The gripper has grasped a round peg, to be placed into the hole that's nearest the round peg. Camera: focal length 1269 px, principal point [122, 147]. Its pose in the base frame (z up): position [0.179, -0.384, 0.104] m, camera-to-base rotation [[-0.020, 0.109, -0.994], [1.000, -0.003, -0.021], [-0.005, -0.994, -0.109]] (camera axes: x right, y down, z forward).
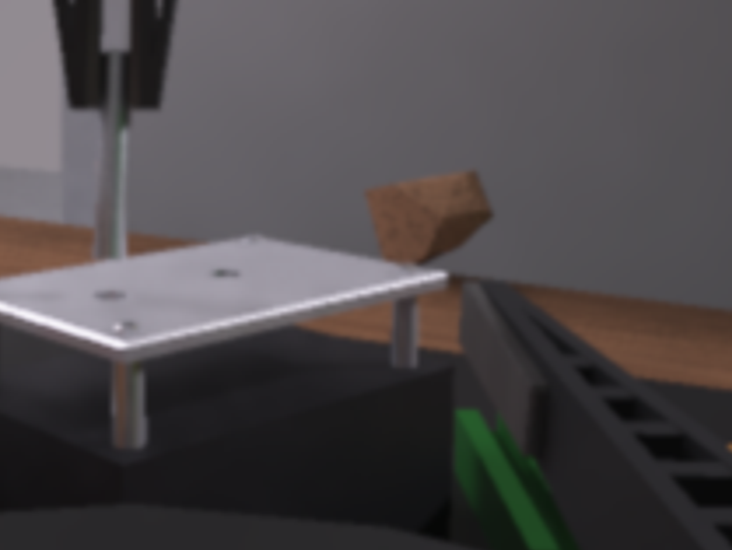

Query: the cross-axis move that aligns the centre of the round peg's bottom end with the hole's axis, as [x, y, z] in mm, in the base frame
[0.0, 0.1, 0.0]
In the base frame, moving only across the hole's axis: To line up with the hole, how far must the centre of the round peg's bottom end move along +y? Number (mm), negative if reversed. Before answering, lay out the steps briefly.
Move right ≈ 0.1 mm, along [-0.03, 1.00, 0.00]
Move to the far side ≈ 0.0 mm, along [-1.00, -0.03, 0.00]
y: 0.1 × 1.0 + 0.0 × -0.03 = 0.1 mm
So: 0.1
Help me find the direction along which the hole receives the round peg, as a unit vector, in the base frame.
[0.00, 0.00, -1.00]
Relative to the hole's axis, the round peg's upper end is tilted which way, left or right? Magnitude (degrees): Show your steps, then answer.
Leading end at [109, 259]
30 mm back along its center line: [115, 94]
If it were straight, that would be at [108, 90]
The difference has a component of 8.0 px right
At about 5.62 px/mm, that's 8.0 / 5.62 = 1.4 mm
Its upper end leans asin(1.4 / 30) = 3° that way, so its leading end points left
So: 3° right
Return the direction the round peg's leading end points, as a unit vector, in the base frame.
[0.28, -0.04, -0.96]
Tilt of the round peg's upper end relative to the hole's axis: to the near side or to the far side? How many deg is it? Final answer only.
16° to the far side
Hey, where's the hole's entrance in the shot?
[109, 295]
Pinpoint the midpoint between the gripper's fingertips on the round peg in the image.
[115, 109]
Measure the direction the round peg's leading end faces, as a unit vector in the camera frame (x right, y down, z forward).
[-0.04, 0.98, -0.17]
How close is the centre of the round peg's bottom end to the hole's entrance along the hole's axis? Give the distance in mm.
6.4 mm
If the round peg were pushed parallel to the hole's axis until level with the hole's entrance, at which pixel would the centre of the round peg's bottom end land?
[109, 295]
